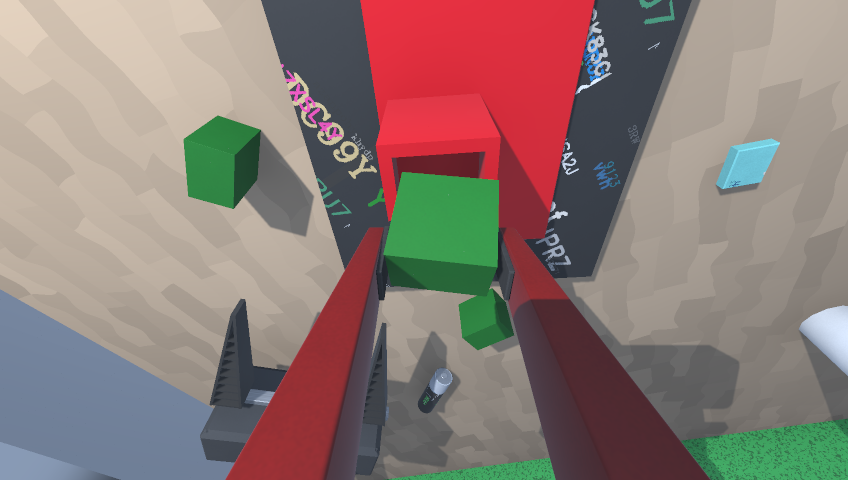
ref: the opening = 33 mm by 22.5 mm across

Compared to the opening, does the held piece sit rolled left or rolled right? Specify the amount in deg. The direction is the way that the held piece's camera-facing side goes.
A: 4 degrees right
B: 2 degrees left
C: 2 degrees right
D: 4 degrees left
A
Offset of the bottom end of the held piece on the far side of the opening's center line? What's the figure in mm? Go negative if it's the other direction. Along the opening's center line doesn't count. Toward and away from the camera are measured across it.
2.0
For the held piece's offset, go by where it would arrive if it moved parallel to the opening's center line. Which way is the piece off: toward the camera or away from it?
Away from the camera, 2.0 mm.
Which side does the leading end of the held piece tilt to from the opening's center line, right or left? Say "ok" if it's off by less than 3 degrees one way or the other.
right
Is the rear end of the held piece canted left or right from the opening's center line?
left
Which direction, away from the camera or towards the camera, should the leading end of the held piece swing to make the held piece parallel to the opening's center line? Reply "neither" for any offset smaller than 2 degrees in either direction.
away
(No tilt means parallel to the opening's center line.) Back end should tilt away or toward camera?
toward
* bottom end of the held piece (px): (448, 196)
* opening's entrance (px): (439, 182)
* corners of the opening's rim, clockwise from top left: (391, 157), (485, 151), (482, 205), (399, 210)
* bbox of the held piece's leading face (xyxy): [402, 171, 499, 218]
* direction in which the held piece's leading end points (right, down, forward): [0.13, -0.85, 0.52]
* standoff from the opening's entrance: 7.2 mm
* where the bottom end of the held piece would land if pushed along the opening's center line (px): (447, 186)
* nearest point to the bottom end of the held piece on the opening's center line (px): (440, 192)
